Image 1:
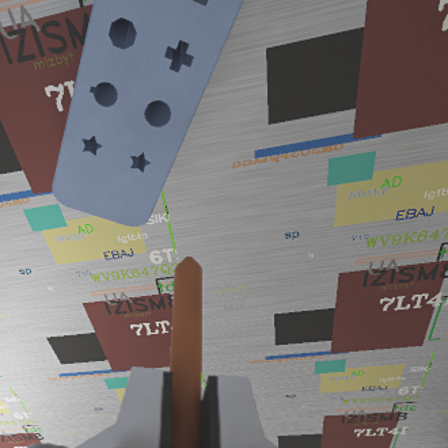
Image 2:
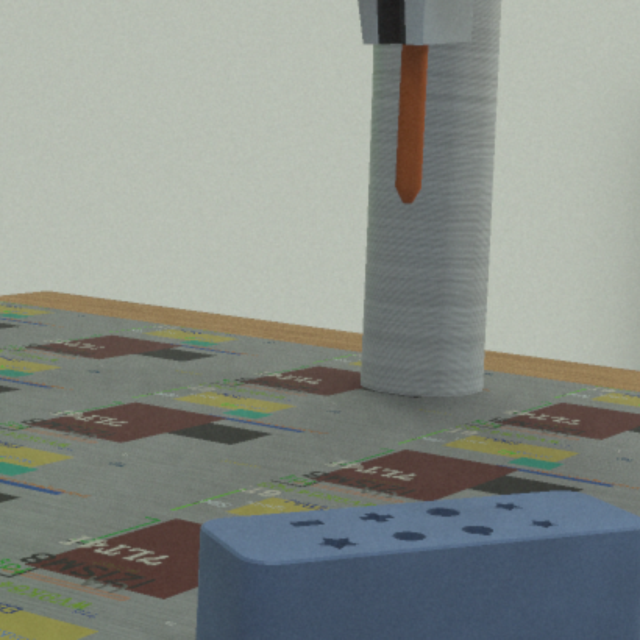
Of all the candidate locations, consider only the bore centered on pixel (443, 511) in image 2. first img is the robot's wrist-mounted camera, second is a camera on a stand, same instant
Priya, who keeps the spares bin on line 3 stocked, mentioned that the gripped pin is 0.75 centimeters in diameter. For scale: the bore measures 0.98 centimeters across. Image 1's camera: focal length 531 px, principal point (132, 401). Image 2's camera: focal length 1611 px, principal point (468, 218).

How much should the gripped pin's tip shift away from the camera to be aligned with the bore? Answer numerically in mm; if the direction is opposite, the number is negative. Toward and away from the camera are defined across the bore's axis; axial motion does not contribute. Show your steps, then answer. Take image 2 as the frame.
Image 2: leading end at (407, 203), bore at (443, 511)
Image 1: leading end at (188, 260), bore at (157, 114)
Let g be the gap along the axis, d the offset away from image 2's camera, and s the offset to the right in image 2
s ≈ -14.4 mm
In image 2 it looks 85.1 mm out along the axis: 0.97 g + 0.25 d = 85.1
In image 1 it looks 12.1 mm across the axis (right is positive): 0.74 d - 0.68 s = 12.1
Solving: g = 86.9 mm, d = 3.1 mm
Final answer: -3.1
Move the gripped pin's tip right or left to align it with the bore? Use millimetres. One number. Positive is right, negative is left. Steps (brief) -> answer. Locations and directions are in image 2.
Leading end at (407, 203), bore at (443, 511)
Gap along the axis ≈ 87.1 mm
Pushed straight in, it lands at (392, 506)
Its miss has a component of 50.6 px left
Scale that way ≈ 3.51 px/mm
Offset = 50.6 / 3.51 = 14.4 mm
Final answer: 14.4
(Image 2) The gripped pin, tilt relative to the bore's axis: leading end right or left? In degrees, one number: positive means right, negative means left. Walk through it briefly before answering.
Leading end at (407, 203)
30 mm back along its center line: (412, 97)
If it were straight, that would be at (412, 97)
The difference has a component of 0.0 px right
At about 3.56 px/mm, that's 0.0 / 3.56 = 0.0 mm
Its back end leans asin(0.0 / 30) = 0° that way
Final answer: 0
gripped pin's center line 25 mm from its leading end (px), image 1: (186, 330)
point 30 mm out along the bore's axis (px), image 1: (153, 161)
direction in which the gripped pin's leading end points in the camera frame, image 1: [0.08, -0.83, 0.55]
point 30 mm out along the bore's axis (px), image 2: (448, 407)
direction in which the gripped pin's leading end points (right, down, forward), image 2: [-0.05, 1.00, 0.07]
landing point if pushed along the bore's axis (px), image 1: (193, 93)
